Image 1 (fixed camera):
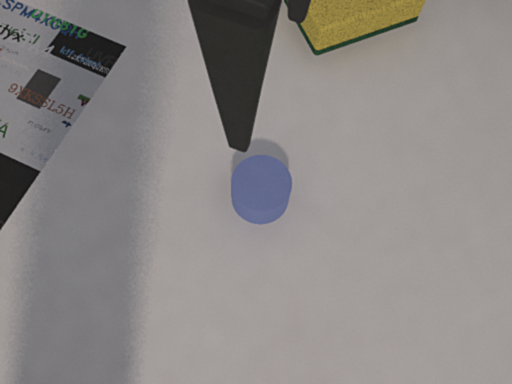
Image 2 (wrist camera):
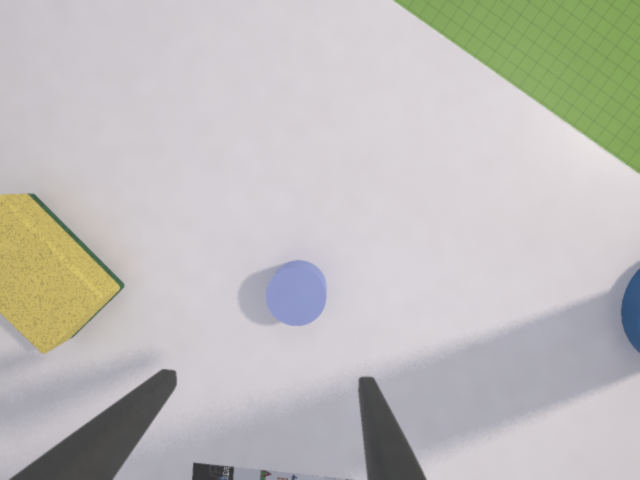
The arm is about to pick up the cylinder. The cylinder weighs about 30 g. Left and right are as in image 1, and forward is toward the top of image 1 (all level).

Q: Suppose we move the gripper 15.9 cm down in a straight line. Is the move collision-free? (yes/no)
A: no
